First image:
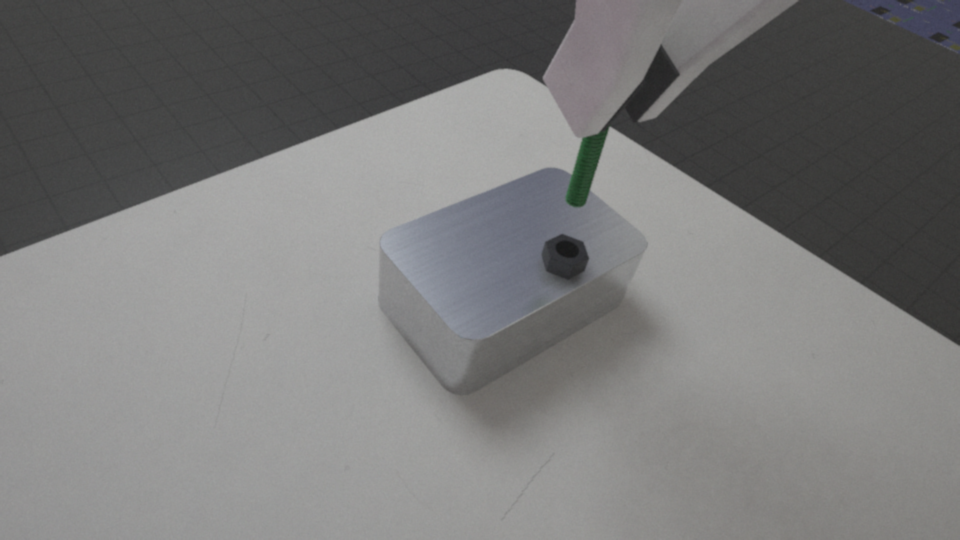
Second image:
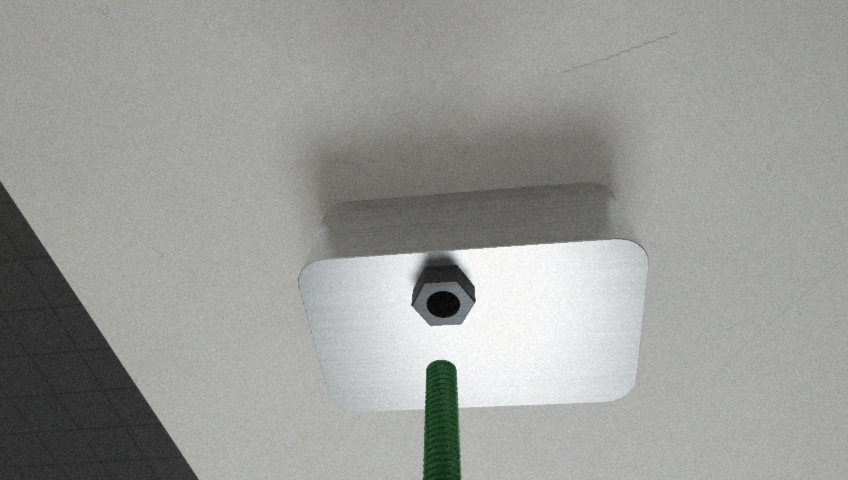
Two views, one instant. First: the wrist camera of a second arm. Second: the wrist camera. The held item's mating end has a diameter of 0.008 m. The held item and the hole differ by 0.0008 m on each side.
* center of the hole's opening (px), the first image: (567, 249)
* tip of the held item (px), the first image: (575, 201)
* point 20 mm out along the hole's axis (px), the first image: (580, 210)
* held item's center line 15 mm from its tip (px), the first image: (585, 168)
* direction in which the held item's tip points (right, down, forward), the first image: [-0.12, 0.67, 0.74]
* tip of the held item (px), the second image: (441, 370)
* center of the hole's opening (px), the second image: (443, 304)
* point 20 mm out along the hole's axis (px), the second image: (442, 354)
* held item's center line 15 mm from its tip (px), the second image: (441, 418)
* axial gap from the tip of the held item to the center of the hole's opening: 21.6 mm
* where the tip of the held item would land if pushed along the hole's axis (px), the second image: (442, 314)
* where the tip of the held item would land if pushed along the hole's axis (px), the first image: (561, 243)
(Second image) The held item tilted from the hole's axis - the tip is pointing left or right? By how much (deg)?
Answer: 1 deg left
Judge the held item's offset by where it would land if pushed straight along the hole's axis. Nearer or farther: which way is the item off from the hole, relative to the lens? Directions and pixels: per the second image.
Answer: Farther
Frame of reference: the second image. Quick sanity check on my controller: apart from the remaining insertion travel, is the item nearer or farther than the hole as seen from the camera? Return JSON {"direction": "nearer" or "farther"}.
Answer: {"direction": "farther"}
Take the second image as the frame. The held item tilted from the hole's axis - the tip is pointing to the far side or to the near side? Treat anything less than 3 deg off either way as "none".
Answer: none
